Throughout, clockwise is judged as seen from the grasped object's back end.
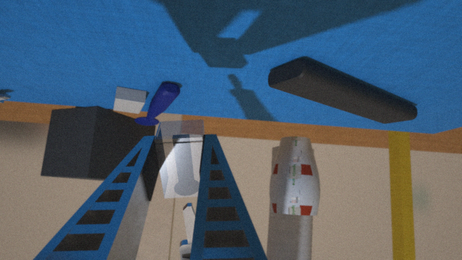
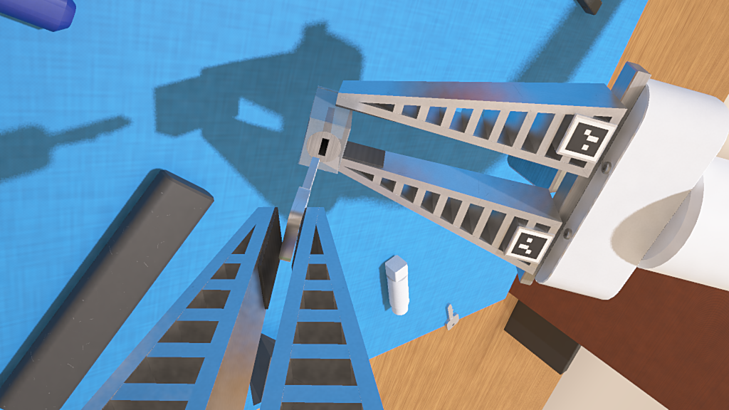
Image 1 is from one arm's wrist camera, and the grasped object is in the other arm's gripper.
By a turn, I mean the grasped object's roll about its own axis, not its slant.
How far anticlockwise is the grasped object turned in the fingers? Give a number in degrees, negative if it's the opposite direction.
-16
